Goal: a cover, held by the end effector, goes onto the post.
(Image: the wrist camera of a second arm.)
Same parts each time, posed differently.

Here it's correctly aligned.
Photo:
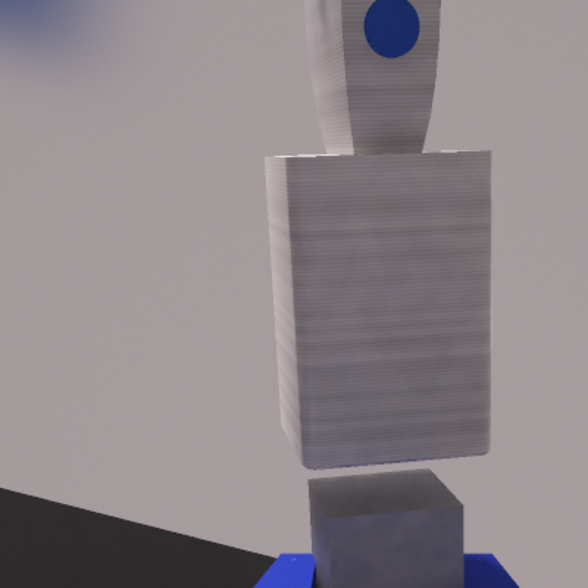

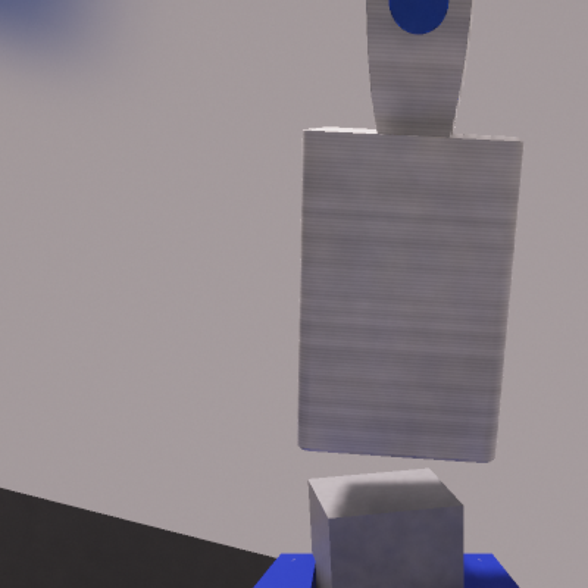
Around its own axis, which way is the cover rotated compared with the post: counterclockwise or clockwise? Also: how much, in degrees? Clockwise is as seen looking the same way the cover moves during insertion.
clockwise, 16.7°
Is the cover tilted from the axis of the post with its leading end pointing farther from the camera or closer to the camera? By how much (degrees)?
farther, 1.8°
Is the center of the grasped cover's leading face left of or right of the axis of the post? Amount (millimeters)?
right, 2 mm
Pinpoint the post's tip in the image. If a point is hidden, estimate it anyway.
(382, 491)
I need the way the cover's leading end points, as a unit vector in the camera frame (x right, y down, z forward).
[-0.05, 0.93, 0.37]
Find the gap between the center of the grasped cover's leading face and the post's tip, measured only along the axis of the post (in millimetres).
6 mm

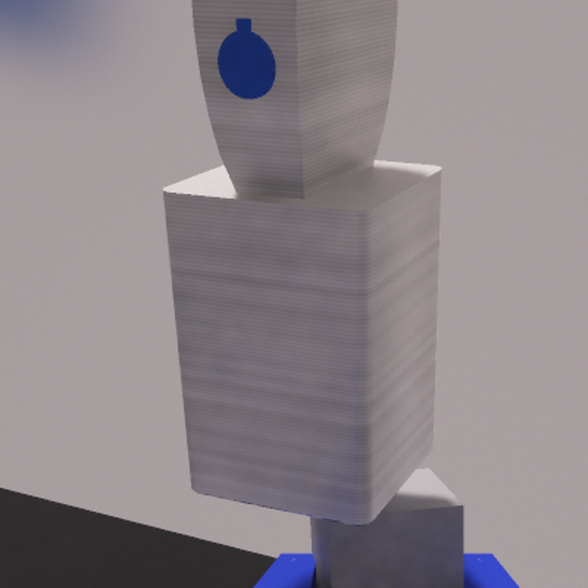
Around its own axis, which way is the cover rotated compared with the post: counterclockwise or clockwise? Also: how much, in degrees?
clockwise, 34.2°
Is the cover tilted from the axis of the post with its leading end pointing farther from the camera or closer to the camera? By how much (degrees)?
farther, 10.3°
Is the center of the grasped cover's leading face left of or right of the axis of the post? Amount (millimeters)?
left, 6 mm
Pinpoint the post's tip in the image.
(382, 491)
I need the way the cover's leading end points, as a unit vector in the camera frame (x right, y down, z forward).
[-0.01, 0.87, 0.50]
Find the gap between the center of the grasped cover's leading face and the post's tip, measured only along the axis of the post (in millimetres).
4 mm

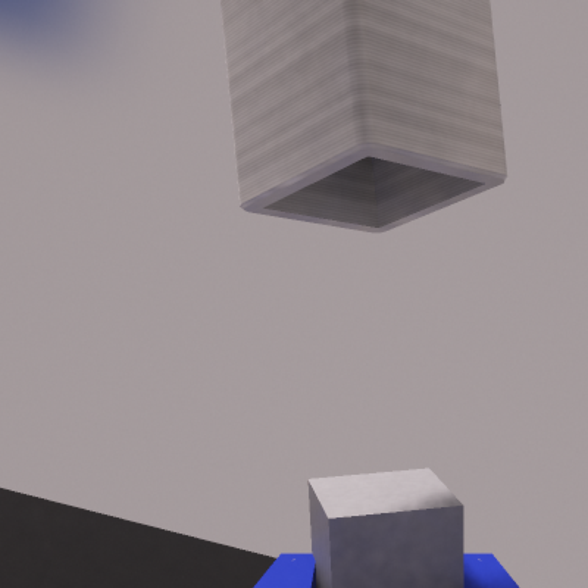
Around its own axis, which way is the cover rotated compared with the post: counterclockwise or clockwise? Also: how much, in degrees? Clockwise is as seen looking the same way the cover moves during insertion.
counterclockwise, 31.9°
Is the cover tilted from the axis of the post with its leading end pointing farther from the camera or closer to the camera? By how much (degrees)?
closer, 20.2°
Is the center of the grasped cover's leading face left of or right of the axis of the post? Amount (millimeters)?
0 mm
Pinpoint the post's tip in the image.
(382, 491)
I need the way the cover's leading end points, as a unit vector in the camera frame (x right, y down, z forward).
[0.10, 1.00, -0.01]
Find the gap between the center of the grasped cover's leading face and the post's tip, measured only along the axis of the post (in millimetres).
26 mm

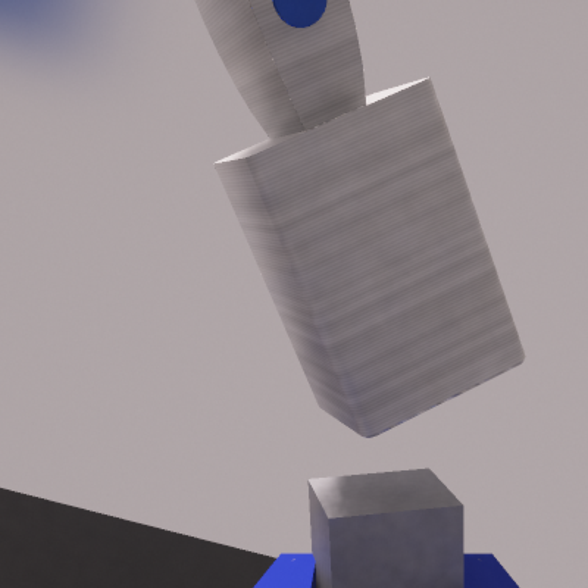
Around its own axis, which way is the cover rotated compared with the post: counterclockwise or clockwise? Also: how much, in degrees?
counterclockwise, 6.4°
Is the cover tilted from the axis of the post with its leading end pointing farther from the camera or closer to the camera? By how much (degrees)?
farther, 4.9°
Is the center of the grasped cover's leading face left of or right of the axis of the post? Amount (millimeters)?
right, 4 mm
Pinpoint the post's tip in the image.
(382, 491)
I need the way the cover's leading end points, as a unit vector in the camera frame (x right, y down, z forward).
[0.36, 0.85, 0.39]
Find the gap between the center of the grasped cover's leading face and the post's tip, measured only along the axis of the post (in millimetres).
9 mm

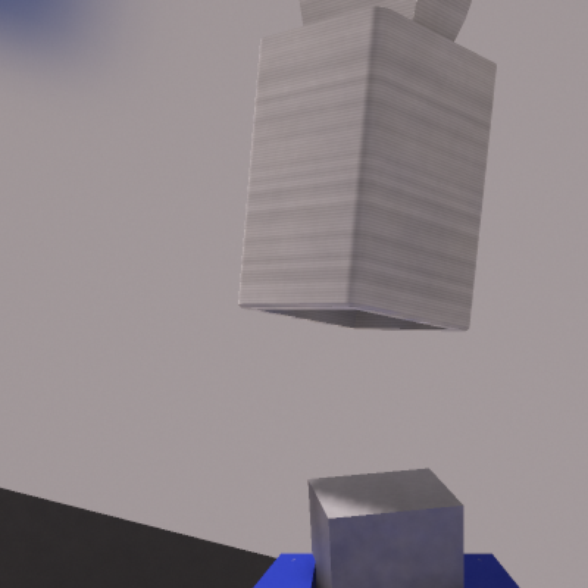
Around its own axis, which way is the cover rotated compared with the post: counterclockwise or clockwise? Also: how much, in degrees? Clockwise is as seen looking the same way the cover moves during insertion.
counterclockwise, 33.4°
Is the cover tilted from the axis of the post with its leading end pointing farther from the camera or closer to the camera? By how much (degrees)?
closer, 14.2°
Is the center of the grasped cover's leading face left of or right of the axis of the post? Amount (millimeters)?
left, 2 mm
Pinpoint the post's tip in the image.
(382, 491)
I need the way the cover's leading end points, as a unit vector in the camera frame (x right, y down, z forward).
[-0.10, 0.99, 0.09]
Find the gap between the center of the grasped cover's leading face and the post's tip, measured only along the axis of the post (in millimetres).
14 mm

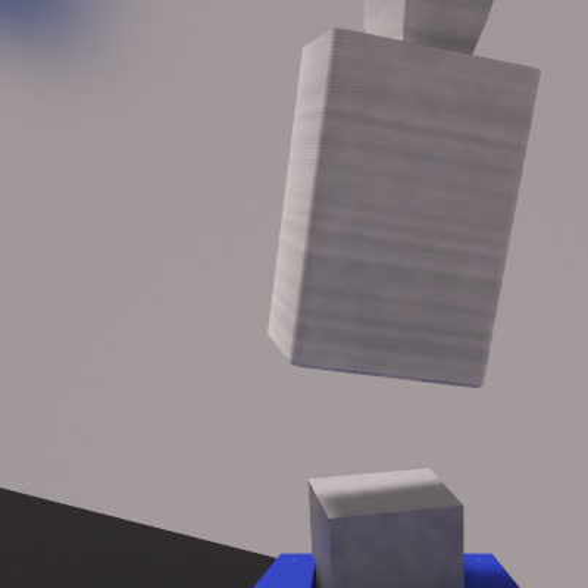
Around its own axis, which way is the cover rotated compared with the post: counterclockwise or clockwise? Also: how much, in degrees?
counterclockwise, 0.5°
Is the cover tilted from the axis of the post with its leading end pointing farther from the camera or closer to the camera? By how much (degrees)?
closer, 2.5°
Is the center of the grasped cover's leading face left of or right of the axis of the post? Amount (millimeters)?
left, 1 mm
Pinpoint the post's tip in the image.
(382, 491)
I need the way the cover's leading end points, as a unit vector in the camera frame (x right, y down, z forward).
[-0.15, 0.94, 0.29]
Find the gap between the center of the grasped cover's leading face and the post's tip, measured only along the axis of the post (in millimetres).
12 mm

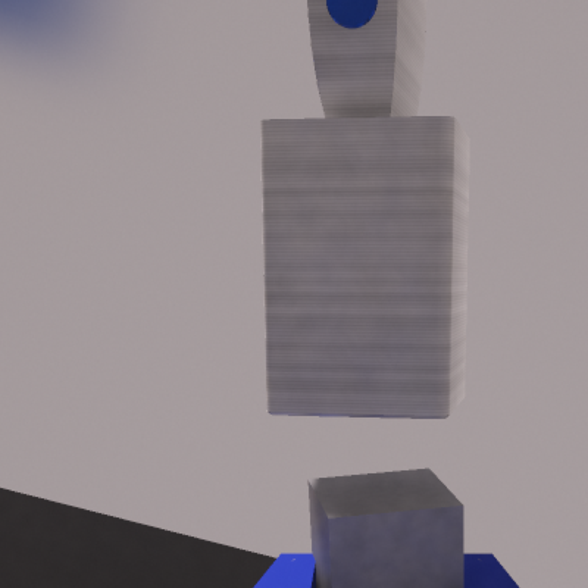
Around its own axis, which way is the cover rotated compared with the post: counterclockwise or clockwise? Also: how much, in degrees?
clockwise, 21.6°
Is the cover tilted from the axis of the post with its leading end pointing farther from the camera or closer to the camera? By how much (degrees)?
closer, 6.3°
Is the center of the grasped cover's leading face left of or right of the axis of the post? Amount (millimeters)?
left, 1 mm
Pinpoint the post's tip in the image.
(382, 491)
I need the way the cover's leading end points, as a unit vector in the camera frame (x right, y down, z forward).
[0.00, 0.97, 0.23]
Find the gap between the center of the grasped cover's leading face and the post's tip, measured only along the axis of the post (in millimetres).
7 mm
